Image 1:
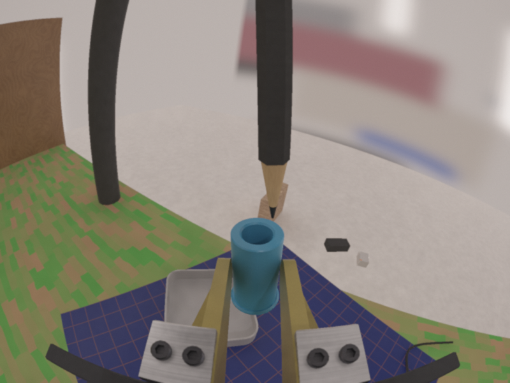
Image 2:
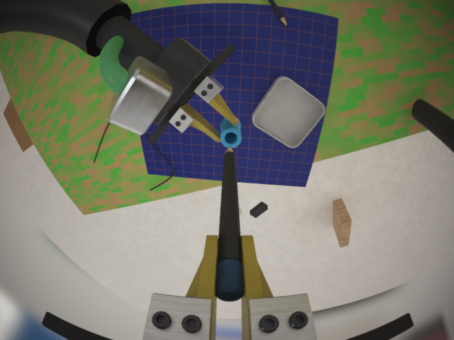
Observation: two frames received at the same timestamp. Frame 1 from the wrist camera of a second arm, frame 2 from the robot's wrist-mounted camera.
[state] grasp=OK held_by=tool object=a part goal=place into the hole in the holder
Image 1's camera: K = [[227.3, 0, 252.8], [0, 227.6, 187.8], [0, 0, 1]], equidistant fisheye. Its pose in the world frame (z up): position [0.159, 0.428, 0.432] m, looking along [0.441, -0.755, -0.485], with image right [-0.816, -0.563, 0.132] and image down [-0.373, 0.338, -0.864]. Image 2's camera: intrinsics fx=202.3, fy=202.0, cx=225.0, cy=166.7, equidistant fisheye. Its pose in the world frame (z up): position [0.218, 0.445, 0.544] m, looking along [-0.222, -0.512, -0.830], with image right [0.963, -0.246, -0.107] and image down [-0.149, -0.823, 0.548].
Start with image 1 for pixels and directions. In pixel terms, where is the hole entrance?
(257, 232)
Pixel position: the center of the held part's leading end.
(272, 217)
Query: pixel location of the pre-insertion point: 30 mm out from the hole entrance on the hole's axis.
(260, 150)
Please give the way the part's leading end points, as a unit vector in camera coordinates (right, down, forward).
[0.02, 0.86, 0.50]
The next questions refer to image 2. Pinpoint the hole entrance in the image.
(230, 138)
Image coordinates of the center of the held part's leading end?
(229, 146)
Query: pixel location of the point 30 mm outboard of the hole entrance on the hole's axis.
(231, 152)
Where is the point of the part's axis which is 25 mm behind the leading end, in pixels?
(229, 157)
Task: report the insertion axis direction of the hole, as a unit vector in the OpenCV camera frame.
[0.01, -0.49, 0.87]
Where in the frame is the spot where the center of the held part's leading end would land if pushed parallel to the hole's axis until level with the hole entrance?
(229, 144)
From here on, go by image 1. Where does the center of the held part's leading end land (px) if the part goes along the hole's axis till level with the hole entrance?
(271, 227)
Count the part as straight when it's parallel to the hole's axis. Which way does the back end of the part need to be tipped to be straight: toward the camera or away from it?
The back end needs to be tipped away from the camera.
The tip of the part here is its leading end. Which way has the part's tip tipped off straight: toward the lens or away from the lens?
Away from the lens, by 2°.
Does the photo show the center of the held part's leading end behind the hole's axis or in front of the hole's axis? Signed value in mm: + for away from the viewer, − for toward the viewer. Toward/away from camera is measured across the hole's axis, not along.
3.6
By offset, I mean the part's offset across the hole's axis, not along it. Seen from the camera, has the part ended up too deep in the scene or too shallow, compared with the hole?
Too deep
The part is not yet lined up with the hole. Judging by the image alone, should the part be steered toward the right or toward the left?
Toward the left
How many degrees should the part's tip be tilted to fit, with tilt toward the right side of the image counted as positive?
-2°
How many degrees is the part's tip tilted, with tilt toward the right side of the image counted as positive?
2°
